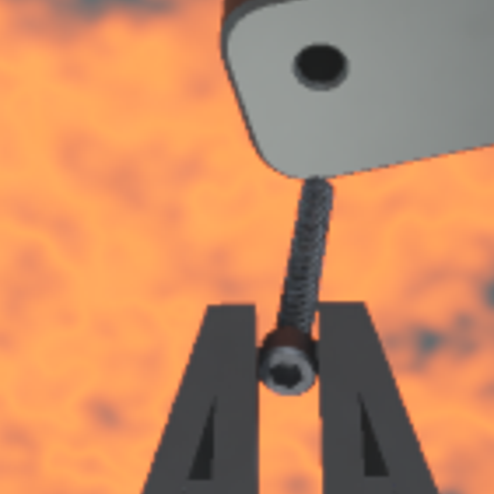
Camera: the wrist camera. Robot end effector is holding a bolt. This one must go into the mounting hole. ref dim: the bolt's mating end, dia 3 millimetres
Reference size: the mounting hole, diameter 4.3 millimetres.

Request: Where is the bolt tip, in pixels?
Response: [317, 189]

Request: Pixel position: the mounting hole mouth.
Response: [320, 67]

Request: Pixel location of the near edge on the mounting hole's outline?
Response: [321, 48]

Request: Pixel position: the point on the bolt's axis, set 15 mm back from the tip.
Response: [299, 299]

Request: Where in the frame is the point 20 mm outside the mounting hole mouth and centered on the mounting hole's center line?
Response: [317, 201]

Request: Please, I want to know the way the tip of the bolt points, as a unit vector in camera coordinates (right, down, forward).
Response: [0.14, -0.43, 0.89]

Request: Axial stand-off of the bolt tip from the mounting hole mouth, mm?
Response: 16.6 mm

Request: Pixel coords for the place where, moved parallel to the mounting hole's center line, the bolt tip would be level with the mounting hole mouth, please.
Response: [320, 79]

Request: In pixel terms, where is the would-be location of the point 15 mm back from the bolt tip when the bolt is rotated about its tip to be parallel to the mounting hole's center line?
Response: [315, 306]

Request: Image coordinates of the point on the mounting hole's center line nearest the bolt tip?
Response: [318, 176]

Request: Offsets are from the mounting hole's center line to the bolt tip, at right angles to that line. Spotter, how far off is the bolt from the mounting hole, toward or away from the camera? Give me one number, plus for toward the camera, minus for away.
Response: -1.3 mm

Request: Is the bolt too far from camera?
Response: Yes

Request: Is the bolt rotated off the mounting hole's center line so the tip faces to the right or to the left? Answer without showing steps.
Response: right

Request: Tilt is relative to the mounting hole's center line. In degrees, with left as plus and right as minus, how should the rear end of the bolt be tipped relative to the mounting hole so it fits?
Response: -5°

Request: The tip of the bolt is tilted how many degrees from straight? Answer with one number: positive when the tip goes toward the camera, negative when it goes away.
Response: -2°

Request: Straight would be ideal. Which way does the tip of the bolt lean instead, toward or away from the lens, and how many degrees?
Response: Away from the lens, 2°

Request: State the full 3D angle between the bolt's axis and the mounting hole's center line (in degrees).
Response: 5
